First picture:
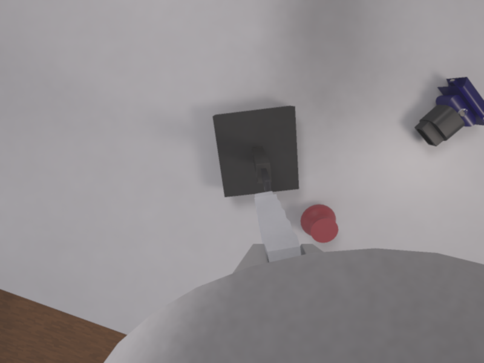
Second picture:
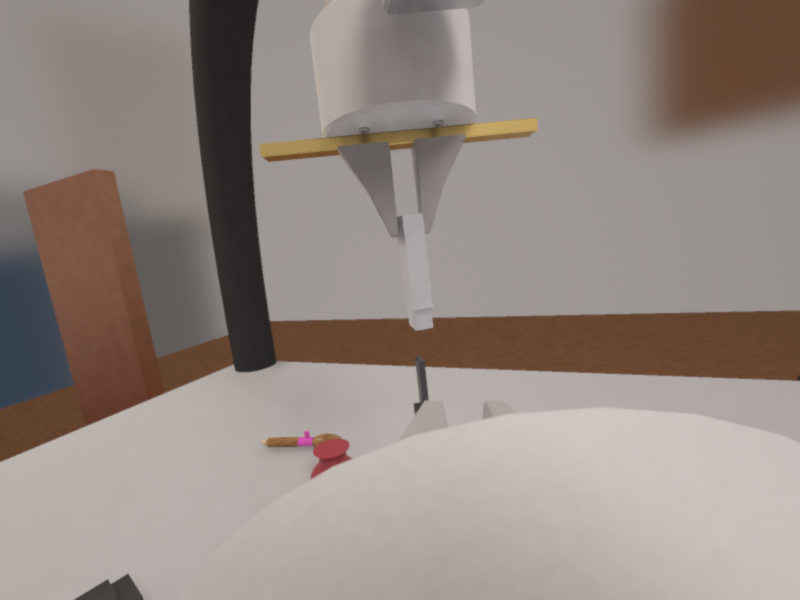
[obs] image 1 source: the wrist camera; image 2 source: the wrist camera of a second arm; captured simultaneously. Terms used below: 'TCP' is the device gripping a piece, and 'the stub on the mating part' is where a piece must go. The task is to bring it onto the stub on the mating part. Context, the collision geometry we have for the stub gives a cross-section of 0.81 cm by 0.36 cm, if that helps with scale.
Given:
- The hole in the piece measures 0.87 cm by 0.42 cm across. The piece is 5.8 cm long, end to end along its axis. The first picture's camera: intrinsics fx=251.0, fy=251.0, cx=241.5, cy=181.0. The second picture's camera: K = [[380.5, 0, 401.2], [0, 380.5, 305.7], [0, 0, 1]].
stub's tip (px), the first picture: (268, 187)
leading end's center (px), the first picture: (265, 204)
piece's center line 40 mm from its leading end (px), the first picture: (277, 242)
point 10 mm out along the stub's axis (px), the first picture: (269, 193)
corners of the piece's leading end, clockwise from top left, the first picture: (254, 193), (272, 190), (276, 215), (258, 218)
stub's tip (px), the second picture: (419, 357)
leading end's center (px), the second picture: (421, 326)
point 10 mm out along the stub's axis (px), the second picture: (417, 339)
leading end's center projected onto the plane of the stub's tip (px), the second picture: (424, 354)
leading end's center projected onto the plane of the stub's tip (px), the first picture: (262, 193)

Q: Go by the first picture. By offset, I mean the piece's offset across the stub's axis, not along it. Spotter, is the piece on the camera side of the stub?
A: No

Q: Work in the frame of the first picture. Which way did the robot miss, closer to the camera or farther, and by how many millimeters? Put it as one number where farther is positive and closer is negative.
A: +3 mm

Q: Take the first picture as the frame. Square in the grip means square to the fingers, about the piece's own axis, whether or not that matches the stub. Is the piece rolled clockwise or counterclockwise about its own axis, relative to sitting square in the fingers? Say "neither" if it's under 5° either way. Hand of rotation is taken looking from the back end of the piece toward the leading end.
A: counterclockwise

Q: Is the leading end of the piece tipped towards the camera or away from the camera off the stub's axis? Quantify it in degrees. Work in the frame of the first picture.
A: away, 2.5°

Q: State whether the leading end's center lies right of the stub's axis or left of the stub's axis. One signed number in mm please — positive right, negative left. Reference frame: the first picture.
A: -4

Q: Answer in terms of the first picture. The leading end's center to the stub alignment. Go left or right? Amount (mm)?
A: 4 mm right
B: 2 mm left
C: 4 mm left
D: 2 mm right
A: A

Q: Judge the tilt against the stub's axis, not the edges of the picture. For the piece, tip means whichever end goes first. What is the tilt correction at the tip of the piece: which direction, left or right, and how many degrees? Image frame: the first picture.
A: Right, 1.7°

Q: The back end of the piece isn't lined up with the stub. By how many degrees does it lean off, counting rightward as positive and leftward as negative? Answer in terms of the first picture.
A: +1.7°
